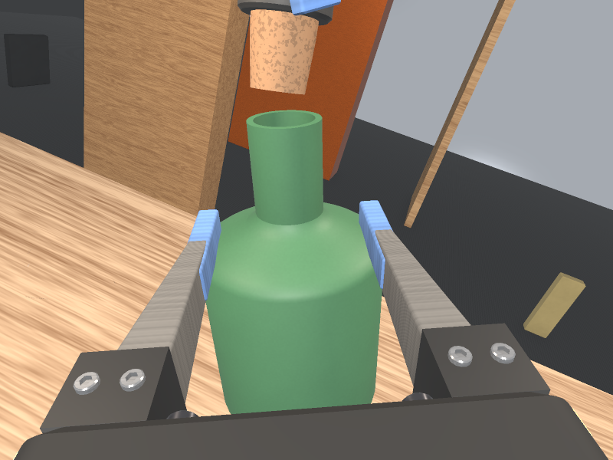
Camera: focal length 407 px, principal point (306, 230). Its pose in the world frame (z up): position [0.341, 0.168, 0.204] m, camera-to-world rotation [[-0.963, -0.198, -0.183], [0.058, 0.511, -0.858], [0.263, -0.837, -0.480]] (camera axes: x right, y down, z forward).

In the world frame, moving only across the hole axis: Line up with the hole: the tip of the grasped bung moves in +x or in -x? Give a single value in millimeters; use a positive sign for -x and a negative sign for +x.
1
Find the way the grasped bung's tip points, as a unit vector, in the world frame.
[-0.12, 0.18, -0.98]
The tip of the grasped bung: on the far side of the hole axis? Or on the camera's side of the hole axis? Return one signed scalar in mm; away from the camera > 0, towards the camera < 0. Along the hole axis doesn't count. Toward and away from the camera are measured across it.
-2
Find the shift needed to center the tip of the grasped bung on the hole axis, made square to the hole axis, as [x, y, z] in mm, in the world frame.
[-1.4, -1.7, 0.4]
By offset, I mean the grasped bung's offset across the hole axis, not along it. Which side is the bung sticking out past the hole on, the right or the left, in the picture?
left
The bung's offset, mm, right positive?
-1 mm
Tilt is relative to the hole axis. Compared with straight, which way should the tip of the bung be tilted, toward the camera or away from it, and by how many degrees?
Away from the camera, 8°
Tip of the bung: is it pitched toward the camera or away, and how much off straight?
Toward, 8°
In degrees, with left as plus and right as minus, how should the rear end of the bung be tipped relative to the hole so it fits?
+10°
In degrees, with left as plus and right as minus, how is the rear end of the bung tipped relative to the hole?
-10°
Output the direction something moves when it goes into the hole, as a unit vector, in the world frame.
[-0.29, 0.04, -0.96]
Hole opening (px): (284, 118)
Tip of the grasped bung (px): (277, 90)
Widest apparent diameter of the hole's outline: 62 px
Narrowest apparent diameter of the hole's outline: 15 px
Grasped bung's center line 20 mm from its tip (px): (285, 15)
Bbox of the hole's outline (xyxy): [253, 111, 315, 126]
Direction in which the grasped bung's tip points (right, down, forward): [-0.13, 0.93, 0.34]
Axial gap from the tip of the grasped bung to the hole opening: 9 mm
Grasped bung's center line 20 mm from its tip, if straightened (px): (272, 13)
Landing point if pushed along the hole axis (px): (279, 120)
